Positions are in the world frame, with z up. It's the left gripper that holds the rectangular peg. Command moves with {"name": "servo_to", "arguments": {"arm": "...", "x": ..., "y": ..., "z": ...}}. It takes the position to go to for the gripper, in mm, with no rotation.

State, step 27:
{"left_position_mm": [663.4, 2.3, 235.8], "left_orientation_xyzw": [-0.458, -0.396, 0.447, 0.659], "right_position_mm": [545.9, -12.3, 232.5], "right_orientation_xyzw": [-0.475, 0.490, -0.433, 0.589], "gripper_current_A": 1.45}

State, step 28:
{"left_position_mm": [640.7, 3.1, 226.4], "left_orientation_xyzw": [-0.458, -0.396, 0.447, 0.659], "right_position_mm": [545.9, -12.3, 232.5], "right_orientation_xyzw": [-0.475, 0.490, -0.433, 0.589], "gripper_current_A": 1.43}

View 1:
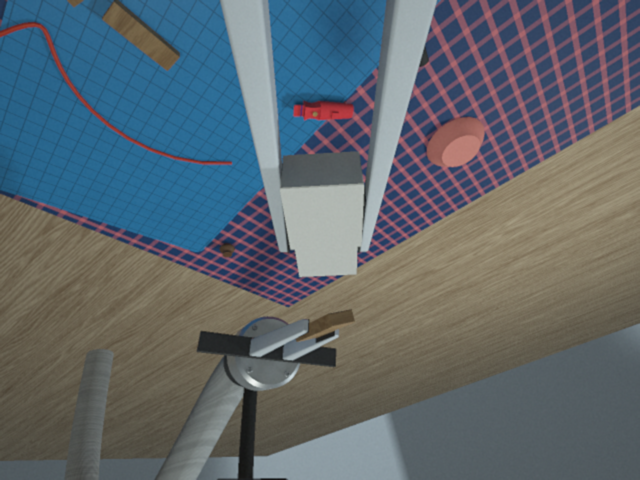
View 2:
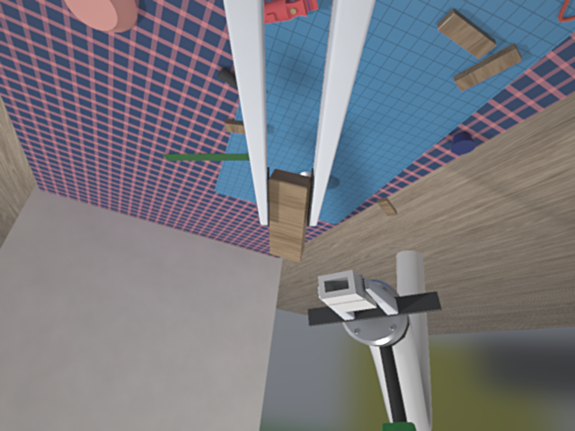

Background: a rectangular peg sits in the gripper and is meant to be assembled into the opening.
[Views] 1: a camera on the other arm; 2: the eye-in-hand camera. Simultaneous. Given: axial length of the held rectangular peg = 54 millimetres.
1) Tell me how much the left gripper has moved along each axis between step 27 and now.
[-22.7, 0.8, -9.4]
